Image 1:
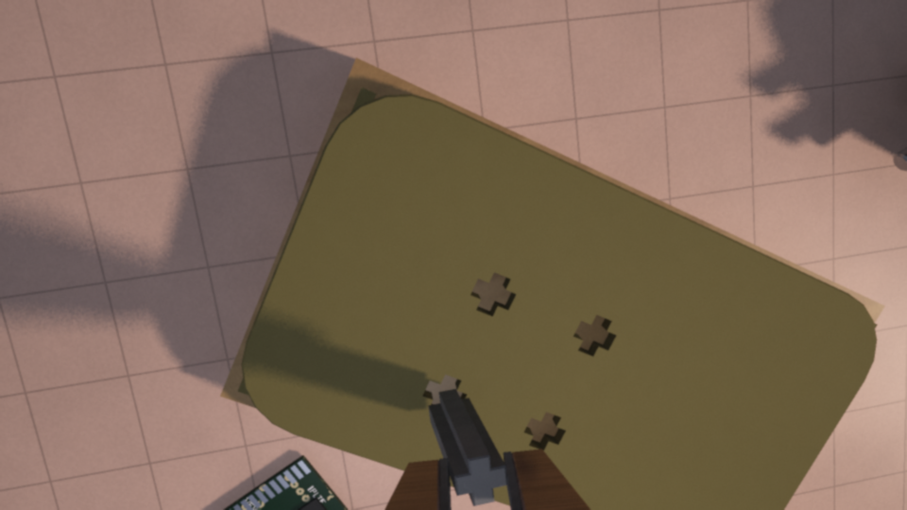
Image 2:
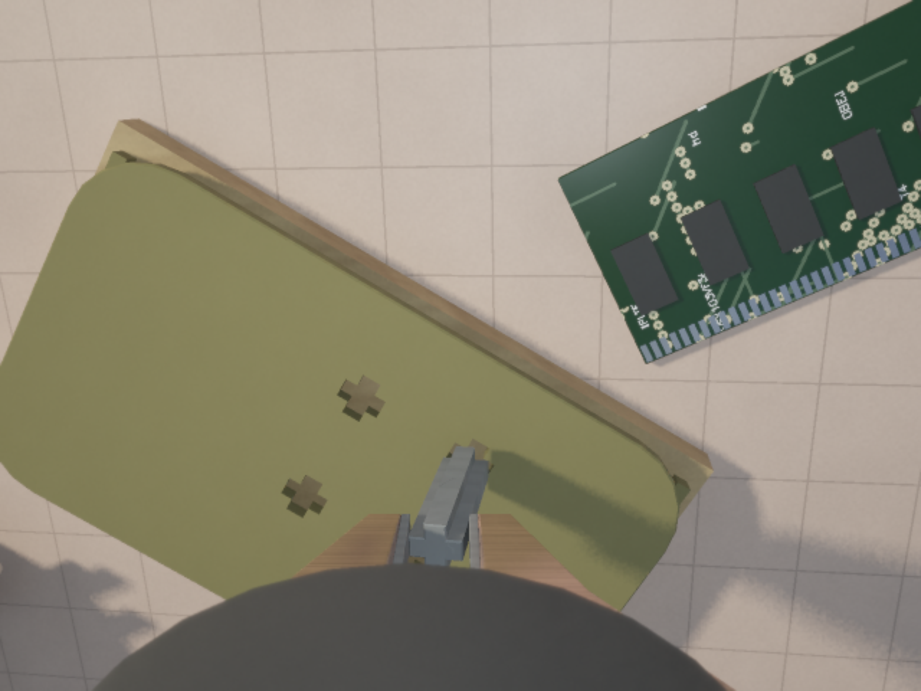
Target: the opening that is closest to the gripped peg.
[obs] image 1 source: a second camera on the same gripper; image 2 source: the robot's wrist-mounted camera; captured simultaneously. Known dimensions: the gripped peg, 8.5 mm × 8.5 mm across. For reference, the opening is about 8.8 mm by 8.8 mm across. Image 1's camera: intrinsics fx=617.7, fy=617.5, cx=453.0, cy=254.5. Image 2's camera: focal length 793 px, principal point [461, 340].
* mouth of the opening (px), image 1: [445, 395]
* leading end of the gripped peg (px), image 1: [449, 409]
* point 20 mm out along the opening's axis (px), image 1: [455, 447]
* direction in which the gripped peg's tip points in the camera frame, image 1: [-0.19, -0.18, 0.97]
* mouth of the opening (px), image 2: [469, 461]
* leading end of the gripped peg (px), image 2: [466, 466]
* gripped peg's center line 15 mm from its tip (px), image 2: [450, 507]
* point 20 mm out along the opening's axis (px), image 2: [460, 508]
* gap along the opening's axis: 4.5 mm
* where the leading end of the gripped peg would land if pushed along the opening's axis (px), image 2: [467, 457]
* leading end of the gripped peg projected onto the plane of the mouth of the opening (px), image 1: [447, 398]
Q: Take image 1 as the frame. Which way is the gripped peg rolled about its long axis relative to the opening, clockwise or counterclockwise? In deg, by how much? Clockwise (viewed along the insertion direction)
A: 30° counterclockwise
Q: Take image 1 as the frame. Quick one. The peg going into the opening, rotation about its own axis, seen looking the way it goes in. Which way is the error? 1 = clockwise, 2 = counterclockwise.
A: 2
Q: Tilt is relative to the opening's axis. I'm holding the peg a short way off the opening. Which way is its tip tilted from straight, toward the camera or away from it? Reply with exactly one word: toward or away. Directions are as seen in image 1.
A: away
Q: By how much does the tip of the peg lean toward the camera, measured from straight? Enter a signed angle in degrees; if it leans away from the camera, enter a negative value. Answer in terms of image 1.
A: -3°
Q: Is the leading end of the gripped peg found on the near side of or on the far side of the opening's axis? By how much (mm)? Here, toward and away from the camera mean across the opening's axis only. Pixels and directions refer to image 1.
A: 0.9 mm to the far side
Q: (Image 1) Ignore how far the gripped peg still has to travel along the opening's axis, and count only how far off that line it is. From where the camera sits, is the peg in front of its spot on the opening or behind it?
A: behind
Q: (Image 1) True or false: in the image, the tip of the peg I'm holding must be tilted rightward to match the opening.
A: True
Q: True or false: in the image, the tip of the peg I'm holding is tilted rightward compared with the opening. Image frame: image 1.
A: False
